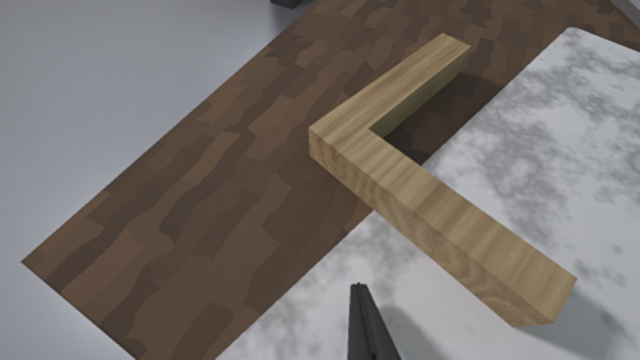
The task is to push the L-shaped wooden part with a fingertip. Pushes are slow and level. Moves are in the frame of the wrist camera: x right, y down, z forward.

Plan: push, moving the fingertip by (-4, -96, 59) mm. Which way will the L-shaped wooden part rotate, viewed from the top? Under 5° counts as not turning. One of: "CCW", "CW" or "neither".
CW

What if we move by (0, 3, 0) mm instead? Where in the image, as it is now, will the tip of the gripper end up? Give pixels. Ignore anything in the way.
(357, 297)
